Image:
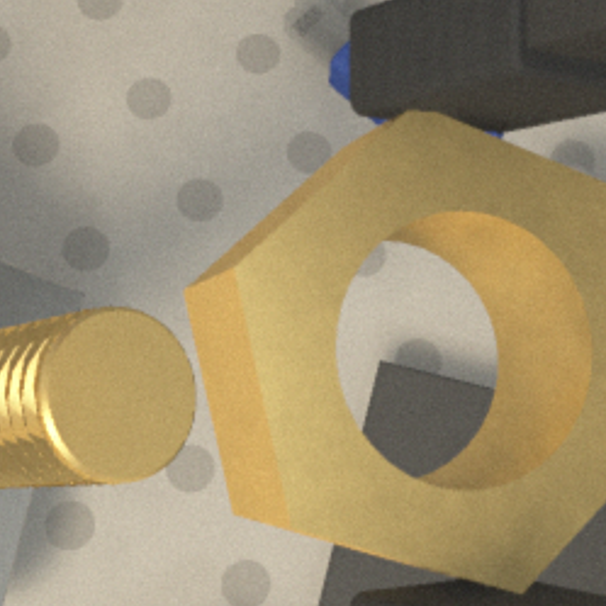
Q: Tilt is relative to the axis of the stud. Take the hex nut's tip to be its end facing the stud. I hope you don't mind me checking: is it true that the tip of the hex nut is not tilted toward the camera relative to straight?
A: Yes
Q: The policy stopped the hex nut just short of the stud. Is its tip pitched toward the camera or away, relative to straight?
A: Its tip is pitched away from the camera.
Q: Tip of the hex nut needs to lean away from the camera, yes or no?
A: No
